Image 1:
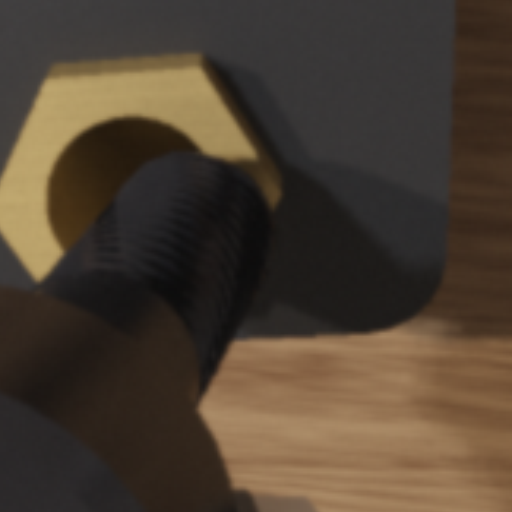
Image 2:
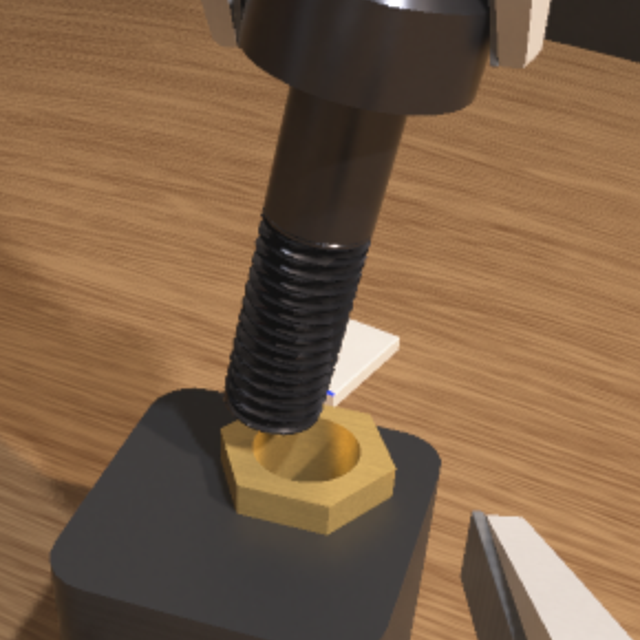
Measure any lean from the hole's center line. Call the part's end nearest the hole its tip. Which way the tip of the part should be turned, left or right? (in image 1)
It should be turned to the left.
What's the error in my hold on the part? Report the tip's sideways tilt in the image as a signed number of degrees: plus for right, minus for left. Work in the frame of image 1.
10°
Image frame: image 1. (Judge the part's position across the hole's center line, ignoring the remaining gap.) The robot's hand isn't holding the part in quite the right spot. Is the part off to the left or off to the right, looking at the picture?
It's off to the right.
